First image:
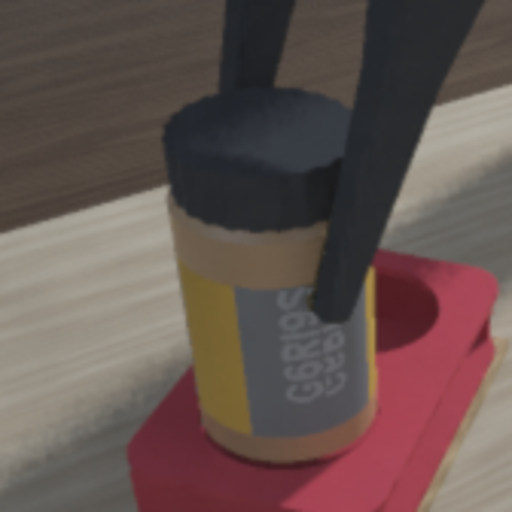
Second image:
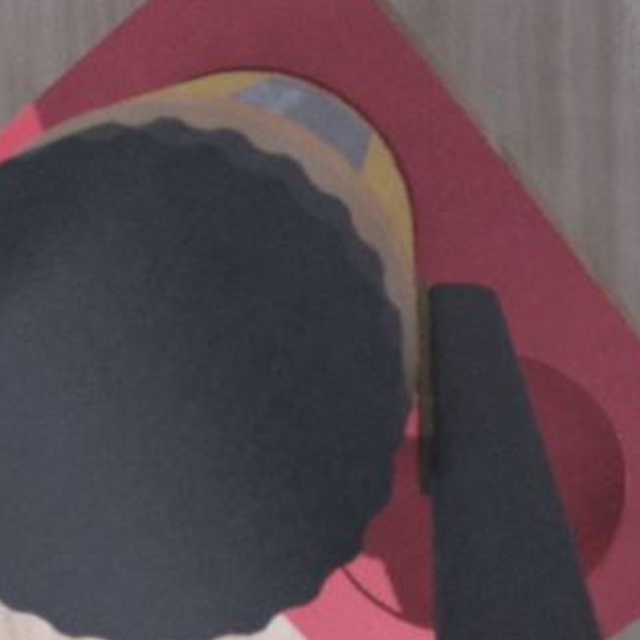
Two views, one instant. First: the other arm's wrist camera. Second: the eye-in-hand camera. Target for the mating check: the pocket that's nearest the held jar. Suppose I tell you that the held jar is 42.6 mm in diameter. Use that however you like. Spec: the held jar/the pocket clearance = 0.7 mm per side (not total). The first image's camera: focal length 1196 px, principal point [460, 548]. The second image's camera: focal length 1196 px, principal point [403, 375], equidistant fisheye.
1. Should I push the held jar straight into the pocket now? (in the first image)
Yes. It's lined up and straight, so slide it straight in.
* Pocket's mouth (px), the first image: [289, 411]
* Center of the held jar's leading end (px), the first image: [290, 411]
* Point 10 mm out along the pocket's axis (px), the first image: [286, 379]
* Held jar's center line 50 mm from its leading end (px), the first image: [272, 230]
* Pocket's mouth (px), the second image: [251, 232]
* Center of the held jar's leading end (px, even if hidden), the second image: [249, 232]
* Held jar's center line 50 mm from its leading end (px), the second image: [183, 329]
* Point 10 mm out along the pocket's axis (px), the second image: [241, 246]
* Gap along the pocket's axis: 0.2 mm
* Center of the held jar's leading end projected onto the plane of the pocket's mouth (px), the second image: [250, 232]
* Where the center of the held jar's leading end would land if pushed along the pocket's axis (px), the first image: [290, 412]
